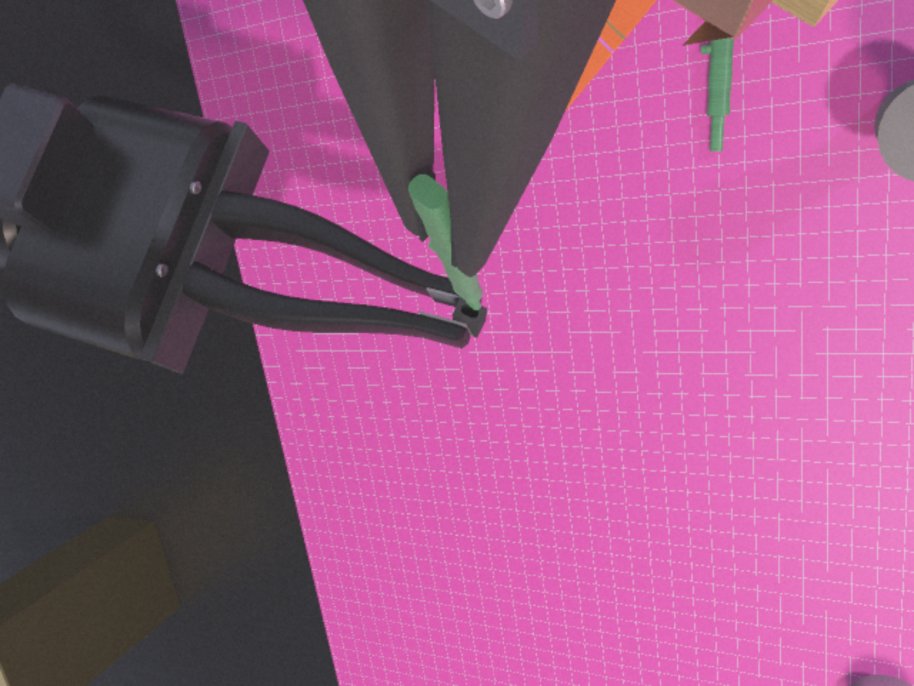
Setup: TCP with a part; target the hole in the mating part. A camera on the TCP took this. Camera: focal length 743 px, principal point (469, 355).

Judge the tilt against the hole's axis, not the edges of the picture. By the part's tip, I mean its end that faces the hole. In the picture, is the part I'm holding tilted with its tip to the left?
No
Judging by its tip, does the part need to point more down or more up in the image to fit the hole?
up
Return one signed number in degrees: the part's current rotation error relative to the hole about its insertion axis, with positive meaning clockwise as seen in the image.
13.9
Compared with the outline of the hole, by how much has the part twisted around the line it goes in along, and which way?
Clockwise, 13.9°.
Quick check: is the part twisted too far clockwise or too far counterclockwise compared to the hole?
clockwise
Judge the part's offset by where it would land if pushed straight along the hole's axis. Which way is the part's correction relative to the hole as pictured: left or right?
Left
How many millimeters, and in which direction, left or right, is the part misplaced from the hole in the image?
1.3 mm, right
